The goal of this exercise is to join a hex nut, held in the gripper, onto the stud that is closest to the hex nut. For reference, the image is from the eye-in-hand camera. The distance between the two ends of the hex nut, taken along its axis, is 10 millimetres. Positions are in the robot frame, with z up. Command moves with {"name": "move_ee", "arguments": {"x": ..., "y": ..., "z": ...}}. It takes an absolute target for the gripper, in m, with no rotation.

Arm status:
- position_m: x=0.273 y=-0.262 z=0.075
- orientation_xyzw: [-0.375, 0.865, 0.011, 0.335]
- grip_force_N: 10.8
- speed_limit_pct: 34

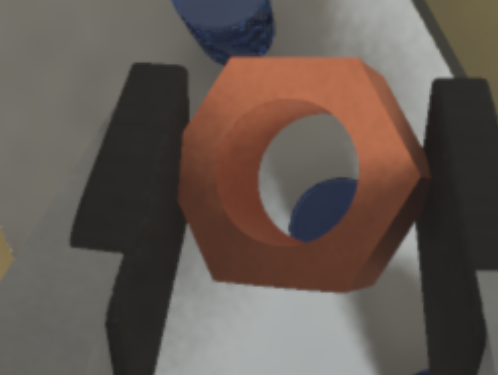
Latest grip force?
10.8 N
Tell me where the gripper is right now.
x=0.273 y=-0.262 z=0.075
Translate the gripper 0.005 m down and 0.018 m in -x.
{"name": "move_ee", "arguments": {"x": 0.255, "y": -0.262, "z": 0.070}}
